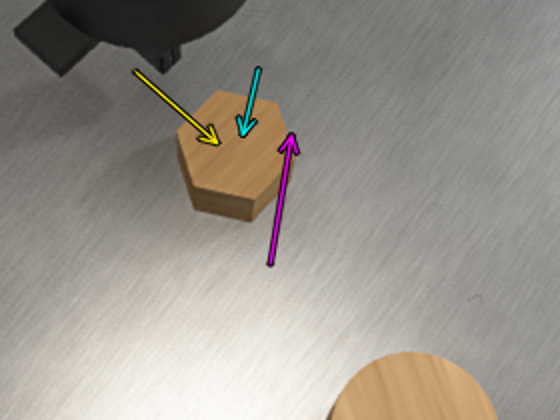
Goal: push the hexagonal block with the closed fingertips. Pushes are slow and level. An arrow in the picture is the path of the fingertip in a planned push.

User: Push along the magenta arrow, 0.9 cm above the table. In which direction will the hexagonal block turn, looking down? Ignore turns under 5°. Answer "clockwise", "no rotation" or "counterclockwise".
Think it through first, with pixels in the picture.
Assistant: The push goes from (270, 263) to (291, 136).
In the picture, it goes mostly up.
The center of mass is at (234, 157). Projected to the push's height, it's at (234, 162).
The push's line passes right of the center of mass.
Pushing up, right of the center of mass, turns it counterclockwise.
Answer: counterclockwise
